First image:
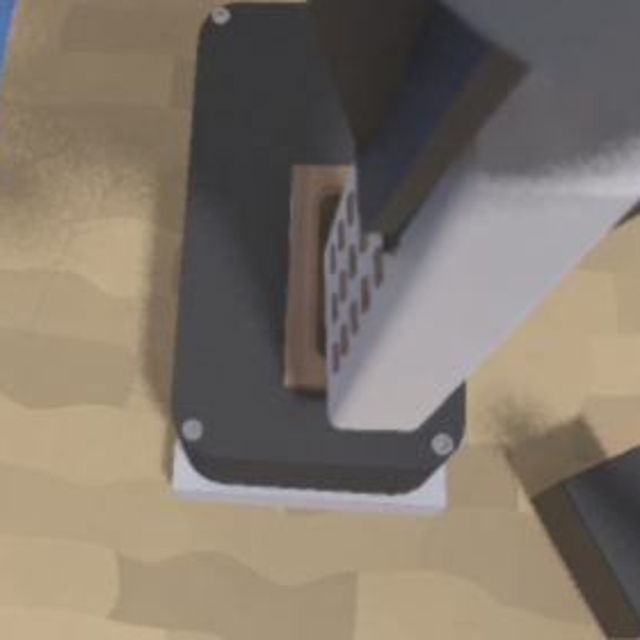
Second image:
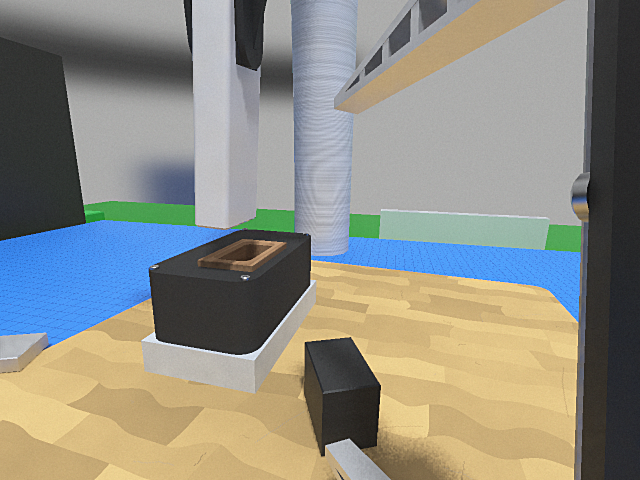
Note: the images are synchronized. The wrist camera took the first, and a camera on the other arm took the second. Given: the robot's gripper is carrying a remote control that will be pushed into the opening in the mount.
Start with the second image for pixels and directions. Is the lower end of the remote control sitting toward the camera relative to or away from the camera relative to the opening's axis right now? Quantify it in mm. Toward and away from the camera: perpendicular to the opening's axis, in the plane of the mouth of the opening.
Toward, 19 mm
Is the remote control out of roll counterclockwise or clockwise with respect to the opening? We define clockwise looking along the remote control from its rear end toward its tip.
Counterclockwise
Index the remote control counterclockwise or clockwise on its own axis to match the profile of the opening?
Clockwise
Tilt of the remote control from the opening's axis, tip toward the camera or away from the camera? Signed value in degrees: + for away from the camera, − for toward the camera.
1.3
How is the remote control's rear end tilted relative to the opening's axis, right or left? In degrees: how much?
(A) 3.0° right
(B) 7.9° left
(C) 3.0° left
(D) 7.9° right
A
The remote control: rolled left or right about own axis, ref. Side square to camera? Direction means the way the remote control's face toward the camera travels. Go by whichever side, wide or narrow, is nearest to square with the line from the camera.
Left
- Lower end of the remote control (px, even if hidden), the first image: [371, 335]
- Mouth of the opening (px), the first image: [361, 273]
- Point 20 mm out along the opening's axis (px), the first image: [370, 240]
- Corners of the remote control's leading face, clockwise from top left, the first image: [329, 250], [406, 251], [415, 425], [333, 423]
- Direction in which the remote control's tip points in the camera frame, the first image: [0.03, 0.34, 0.94]
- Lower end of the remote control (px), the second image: [228, 222]
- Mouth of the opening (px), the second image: [246, 250]
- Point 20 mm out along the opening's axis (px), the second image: [245, 218]
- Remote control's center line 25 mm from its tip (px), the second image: [228, 175]
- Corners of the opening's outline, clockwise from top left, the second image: [214, 257], [246, 241], [273, 243], [246, 260]
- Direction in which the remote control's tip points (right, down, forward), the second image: [-0.08, 0.97, 0.24]
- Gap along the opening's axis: 22 mm
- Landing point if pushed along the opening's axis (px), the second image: [229, 259]
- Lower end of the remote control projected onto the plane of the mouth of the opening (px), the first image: [361, 363]
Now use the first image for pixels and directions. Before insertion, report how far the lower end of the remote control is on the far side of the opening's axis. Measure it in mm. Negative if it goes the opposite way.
-20
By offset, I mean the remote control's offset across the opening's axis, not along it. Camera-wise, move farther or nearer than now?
Farther
